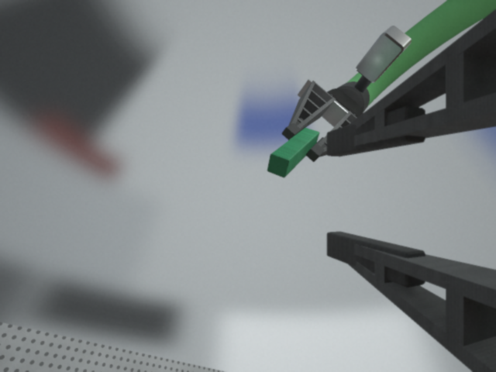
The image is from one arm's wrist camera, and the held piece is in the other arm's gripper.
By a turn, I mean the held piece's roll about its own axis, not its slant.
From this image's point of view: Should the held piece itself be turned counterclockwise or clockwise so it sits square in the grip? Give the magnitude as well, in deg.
clockwise, 24°
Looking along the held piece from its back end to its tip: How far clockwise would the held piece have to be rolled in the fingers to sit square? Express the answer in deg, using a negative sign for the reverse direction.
-24
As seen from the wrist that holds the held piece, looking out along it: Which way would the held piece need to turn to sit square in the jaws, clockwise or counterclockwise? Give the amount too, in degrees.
counterclockwise, 24°
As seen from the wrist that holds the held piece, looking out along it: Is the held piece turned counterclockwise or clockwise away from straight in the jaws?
clockwise
